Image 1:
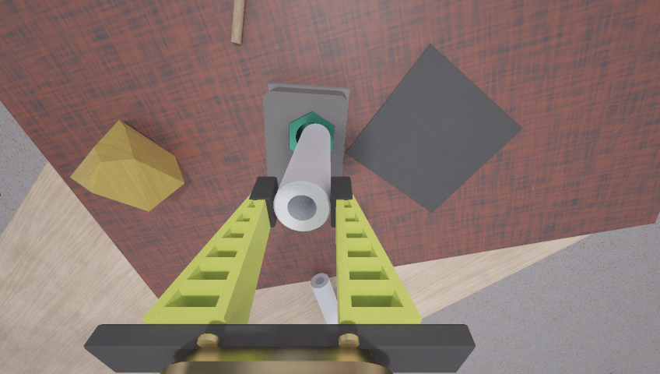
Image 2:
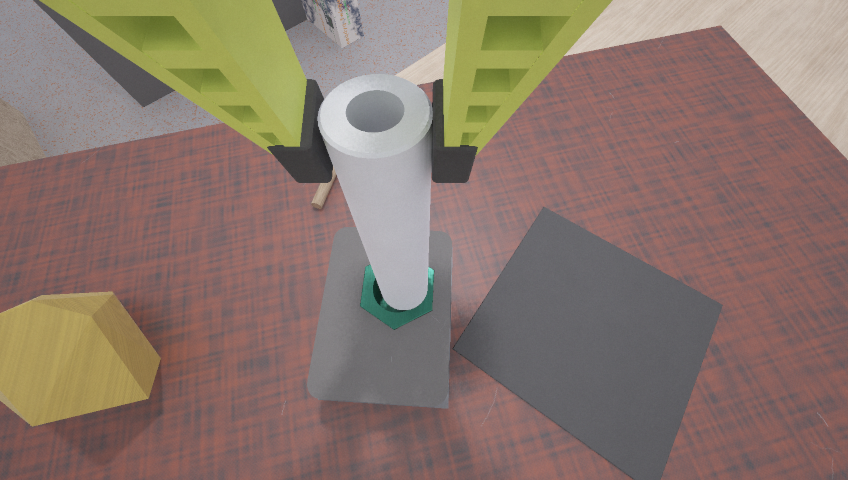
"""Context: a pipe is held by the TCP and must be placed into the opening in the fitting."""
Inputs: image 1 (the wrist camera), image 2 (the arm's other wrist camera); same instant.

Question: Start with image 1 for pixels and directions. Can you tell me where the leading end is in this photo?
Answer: [315, 138]
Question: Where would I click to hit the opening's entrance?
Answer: [311, 137]
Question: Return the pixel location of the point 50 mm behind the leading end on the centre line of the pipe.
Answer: [312, 156]
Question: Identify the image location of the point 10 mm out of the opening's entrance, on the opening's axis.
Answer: [310, 141]
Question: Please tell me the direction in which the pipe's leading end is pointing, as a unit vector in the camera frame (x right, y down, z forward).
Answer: [0.00, -0.42, 0.91]
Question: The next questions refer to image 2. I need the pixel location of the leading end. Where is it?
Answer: [404, 287]
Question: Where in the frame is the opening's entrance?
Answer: [397, 287]
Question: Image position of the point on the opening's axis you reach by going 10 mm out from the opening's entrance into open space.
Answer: [396, 282]
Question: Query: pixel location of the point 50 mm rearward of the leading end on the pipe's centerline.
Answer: [398, 249]
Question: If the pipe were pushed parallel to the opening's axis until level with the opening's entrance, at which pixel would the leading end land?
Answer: [404, 287]
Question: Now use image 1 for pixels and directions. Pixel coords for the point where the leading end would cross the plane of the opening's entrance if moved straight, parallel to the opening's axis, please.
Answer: [315, 138]
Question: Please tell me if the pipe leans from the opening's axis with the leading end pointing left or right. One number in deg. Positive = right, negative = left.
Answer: -0.3
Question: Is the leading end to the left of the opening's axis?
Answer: no
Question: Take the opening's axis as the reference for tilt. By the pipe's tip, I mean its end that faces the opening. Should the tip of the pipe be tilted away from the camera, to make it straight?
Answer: No
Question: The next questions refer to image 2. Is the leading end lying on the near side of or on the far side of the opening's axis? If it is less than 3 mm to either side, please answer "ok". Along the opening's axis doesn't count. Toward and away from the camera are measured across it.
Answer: ok
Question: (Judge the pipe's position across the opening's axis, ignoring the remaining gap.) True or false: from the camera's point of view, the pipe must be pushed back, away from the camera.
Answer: True
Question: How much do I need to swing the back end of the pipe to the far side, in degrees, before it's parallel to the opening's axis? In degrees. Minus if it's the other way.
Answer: -2.1
